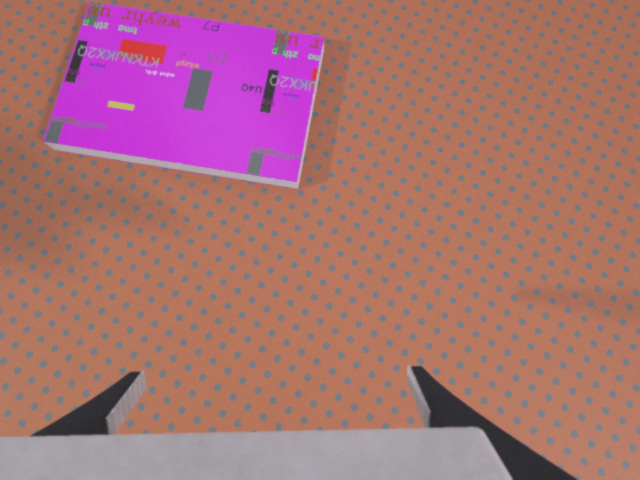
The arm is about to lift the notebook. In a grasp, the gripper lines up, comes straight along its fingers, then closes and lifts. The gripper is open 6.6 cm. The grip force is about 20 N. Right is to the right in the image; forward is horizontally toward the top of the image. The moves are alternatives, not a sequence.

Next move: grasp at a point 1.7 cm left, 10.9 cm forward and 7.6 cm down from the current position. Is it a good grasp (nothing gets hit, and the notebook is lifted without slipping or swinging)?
No.

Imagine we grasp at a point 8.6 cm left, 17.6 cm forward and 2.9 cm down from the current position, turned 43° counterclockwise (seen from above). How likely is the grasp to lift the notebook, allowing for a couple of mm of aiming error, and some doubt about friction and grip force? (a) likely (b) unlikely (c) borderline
b
